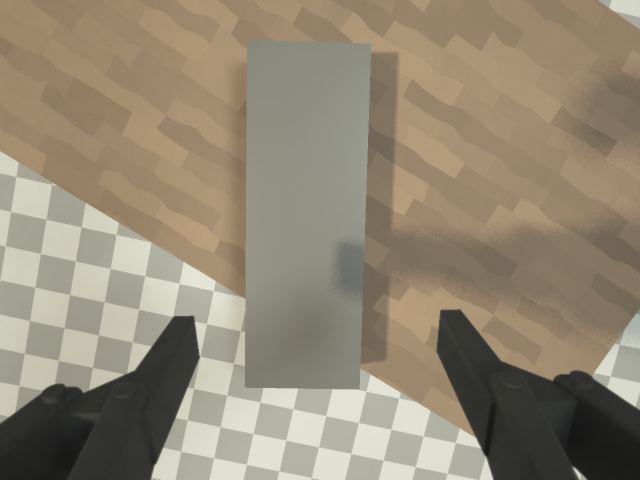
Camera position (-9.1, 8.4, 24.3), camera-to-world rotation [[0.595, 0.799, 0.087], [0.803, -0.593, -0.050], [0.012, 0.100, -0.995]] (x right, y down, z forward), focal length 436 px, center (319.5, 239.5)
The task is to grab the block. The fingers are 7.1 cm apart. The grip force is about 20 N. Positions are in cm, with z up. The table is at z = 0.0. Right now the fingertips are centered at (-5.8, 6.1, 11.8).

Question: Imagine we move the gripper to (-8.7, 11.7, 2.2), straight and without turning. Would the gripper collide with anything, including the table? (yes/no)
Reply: yes
